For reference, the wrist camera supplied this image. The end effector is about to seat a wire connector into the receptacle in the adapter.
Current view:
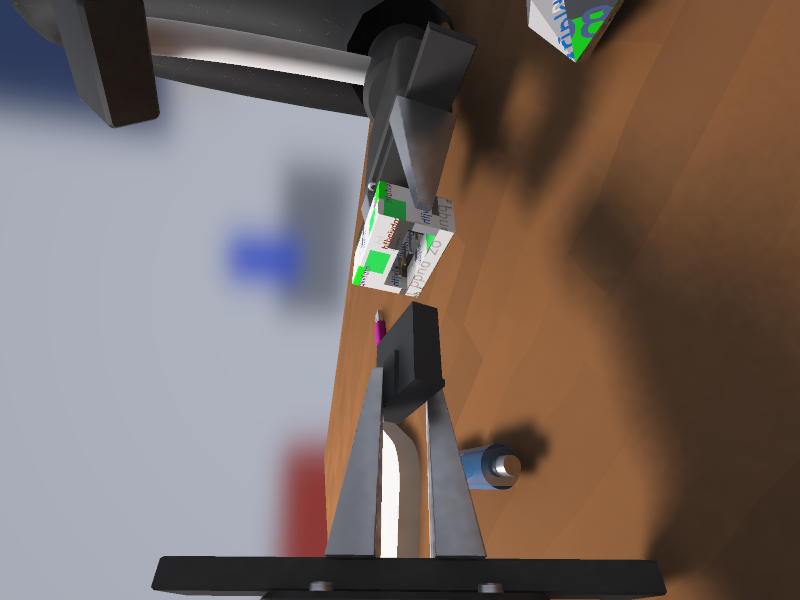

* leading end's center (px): [405, 327]
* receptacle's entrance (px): [407, 262]
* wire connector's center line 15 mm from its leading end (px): [405, 368]
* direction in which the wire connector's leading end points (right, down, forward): [0.01, -0.78, 0.63]
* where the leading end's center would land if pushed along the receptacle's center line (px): [405, 278]
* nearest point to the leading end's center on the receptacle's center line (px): [408, 311]

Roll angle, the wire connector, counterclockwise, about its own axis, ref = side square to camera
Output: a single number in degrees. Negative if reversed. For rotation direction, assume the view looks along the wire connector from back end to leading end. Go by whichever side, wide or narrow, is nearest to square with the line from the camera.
-26

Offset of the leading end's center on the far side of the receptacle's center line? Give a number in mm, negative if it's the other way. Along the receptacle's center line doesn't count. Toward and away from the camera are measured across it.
8

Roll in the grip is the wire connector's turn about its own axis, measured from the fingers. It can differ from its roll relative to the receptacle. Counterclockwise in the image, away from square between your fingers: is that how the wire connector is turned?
No

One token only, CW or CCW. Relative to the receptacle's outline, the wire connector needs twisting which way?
CCW

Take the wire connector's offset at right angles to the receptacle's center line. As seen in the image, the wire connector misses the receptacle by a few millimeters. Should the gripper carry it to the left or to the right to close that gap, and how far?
To the right, 1 mm

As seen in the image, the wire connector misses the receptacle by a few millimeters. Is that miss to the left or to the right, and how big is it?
To the left, 1 mm
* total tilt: 0°
